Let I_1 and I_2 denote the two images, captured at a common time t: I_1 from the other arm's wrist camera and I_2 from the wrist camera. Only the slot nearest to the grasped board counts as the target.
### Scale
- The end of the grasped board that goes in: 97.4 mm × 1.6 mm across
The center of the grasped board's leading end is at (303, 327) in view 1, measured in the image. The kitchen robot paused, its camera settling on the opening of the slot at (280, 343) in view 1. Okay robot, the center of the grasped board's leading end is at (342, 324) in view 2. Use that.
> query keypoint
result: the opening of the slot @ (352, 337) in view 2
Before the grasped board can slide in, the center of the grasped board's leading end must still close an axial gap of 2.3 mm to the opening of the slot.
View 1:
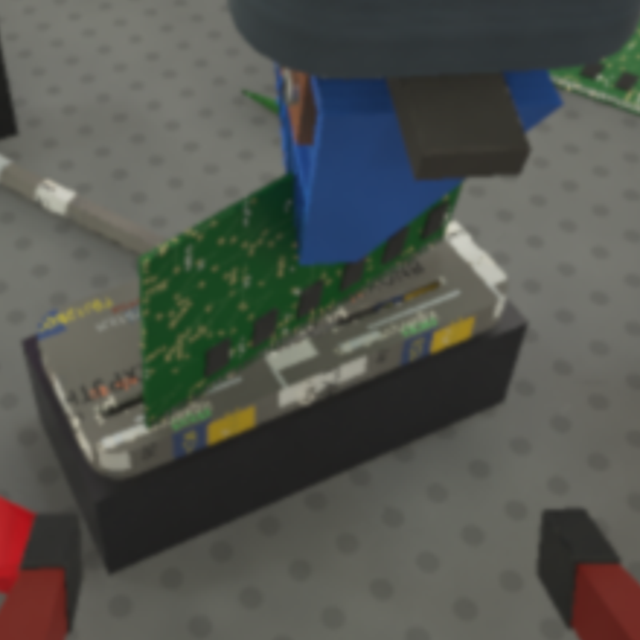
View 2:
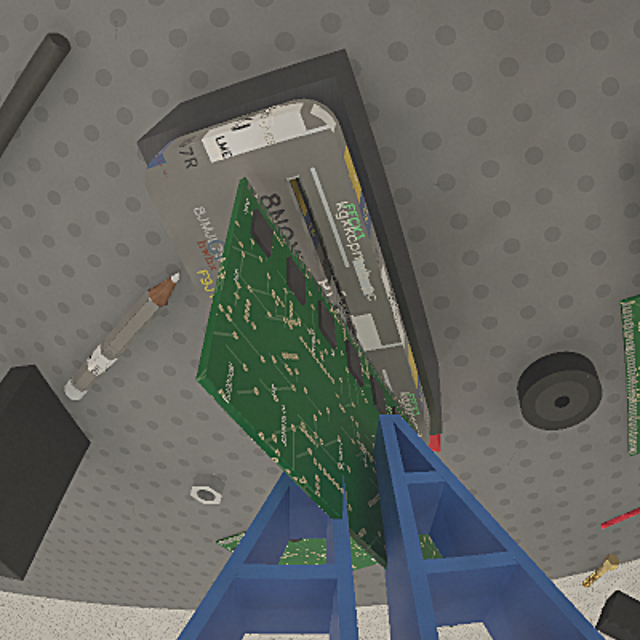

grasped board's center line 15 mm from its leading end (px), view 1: (310, 294)
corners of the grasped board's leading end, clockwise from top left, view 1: (153, 420), (431, 241), (435, 245), (156, 425)

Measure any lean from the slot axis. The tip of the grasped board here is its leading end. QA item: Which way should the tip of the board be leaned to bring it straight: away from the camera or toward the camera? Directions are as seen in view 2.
The tip should be leaned 3° toward the camera.

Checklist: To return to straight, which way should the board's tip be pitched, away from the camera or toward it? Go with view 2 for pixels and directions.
The tip should be pitched 3° toward the camera.
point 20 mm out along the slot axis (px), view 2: (346, 387)
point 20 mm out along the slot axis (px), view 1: (283, 290)
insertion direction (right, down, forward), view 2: [0.15, -0.54, 0.83]

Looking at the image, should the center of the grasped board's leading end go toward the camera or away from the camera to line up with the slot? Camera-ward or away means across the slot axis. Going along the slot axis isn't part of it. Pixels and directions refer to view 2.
away

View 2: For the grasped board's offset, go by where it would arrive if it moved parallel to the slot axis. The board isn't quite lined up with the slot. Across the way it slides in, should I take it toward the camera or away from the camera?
away

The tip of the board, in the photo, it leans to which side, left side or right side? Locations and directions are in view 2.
left
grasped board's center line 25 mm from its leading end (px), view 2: (350, 387)
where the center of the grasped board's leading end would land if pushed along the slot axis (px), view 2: (343, 318)

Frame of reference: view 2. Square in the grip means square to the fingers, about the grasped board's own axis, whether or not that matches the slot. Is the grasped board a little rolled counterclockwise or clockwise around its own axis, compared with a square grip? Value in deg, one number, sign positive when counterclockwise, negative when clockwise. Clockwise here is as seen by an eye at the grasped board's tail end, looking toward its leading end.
31
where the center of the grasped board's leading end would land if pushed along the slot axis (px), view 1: (303, 333)

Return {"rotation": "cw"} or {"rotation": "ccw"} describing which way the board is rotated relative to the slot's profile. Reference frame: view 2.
{"rotation": "ccw"}

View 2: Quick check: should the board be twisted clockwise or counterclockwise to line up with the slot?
clockwise
